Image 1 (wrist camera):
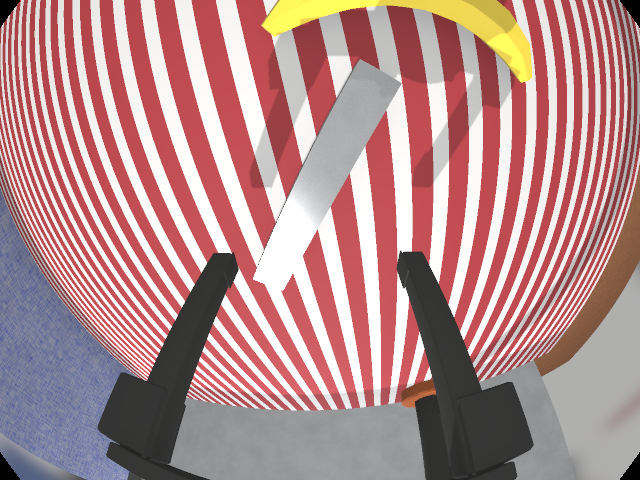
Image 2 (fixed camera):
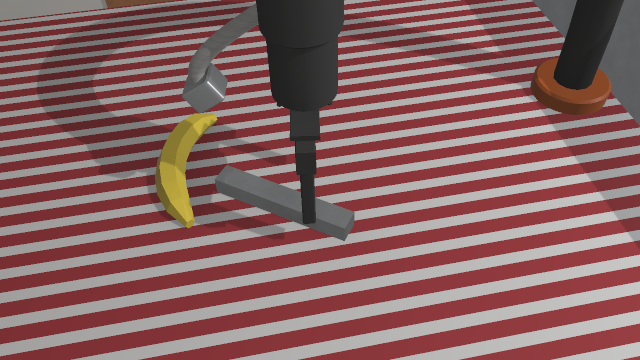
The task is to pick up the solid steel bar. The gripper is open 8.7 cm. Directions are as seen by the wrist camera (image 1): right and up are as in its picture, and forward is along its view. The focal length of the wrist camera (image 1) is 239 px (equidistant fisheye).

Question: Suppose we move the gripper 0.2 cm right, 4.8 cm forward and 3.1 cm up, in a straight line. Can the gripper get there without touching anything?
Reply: No

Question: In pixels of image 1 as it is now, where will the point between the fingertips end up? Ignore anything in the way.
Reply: (319, 212)

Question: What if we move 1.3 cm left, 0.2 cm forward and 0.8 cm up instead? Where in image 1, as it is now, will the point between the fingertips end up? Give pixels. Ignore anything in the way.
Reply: (291, 244)
